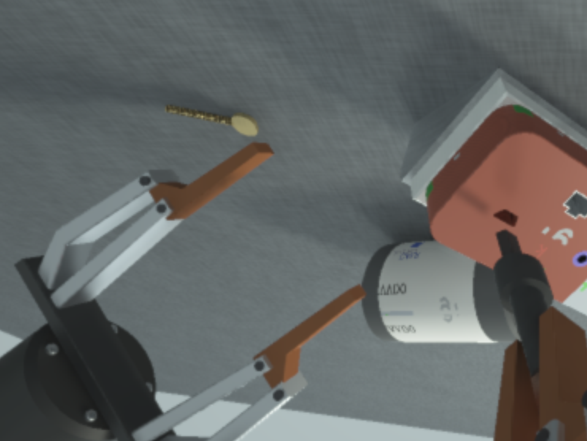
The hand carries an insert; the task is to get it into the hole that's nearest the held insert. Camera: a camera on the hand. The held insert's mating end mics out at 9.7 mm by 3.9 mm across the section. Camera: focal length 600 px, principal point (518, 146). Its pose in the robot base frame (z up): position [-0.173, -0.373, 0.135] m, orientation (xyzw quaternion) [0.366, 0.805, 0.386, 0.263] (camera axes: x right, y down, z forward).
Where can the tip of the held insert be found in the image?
(507, 235)
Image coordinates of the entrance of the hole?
(507, 217)
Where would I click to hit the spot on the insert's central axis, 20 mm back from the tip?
(519, 274)
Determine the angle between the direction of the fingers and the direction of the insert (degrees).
19.2
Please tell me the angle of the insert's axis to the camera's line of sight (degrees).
42.5
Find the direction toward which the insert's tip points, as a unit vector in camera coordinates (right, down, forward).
[-0.22, -0.53, 0.82]
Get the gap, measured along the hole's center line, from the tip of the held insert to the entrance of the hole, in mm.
8.0
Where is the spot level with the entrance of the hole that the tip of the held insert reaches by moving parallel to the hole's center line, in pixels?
(503, 222)
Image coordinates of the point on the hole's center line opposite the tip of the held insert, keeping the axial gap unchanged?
(511, 230)
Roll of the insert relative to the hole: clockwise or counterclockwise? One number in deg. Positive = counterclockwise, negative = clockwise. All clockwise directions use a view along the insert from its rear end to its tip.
-4.9
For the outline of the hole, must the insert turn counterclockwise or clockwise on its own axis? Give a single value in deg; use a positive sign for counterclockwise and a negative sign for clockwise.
4.9
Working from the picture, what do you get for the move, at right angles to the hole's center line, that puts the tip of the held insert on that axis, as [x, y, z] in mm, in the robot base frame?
[-2.2, 0.0, -1.3]
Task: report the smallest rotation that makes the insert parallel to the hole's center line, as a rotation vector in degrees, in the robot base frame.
[0, 0, 0]
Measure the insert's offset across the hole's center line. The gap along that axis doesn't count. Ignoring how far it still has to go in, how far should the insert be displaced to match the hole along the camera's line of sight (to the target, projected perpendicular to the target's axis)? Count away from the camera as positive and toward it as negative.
-1.6 mm
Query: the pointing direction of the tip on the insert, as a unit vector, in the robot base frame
[0.50, -0.05, -0.86]
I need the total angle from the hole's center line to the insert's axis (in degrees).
0.0
